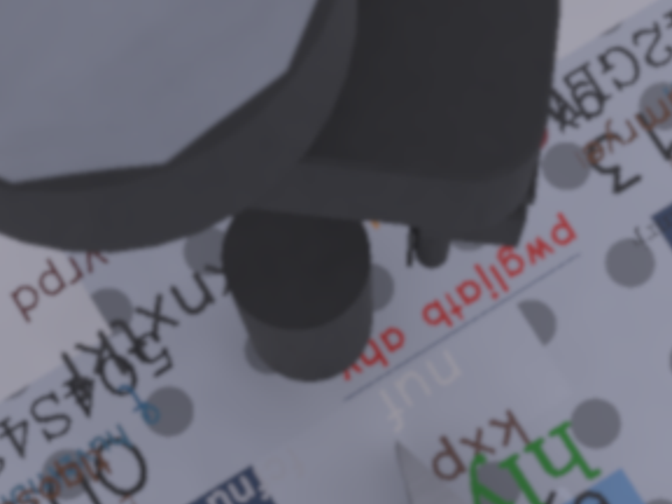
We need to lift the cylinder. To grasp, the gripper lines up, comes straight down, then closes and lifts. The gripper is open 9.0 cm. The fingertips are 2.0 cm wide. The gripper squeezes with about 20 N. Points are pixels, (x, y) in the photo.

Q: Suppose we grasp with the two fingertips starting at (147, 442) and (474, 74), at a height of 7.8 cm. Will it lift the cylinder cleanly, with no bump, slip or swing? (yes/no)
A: no
